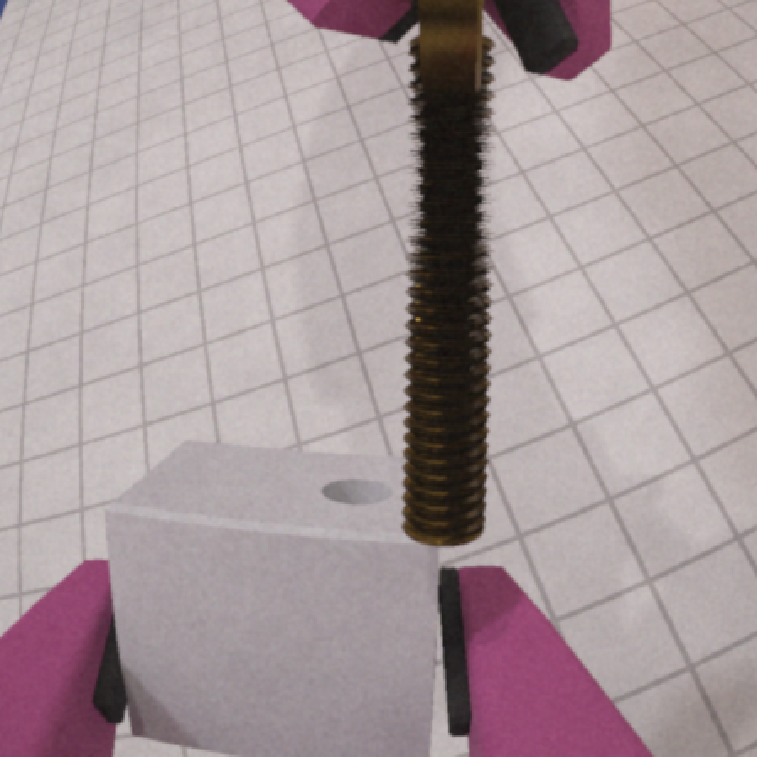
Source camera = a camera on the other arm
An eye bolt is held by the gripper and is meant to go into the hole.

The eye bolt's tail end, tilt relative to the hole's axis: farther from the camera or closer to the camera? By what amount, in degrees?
Closer, 1°
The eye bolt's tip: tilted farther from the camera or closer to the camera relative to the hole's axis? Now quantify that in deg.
Farther, 1°
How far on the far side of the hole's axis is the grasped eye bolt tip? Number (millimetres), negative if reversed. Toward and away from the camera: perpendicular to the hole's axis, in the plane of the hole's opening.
-16
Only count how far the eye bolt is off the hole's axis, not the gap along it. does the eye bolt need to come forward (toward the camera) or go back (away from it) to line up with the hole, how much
back, 16 mm
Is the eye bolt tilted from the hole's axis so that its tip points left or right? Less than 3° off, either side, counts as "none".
none
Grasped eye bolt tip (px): (443, 530)
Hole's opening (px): (357, 491)
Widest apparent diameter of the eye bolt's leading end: 82 px
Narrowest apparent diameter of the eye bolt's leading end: 34 px
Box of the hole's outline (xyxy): [321, 478, 393, 504]
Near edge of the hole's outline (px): (355, 504)
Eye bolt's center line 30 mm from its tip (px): (451, 100)
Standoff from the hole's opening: 4 mm
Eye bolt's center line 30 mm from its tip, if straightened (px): (455, 101)
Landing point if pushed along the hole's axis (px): (441, 573)
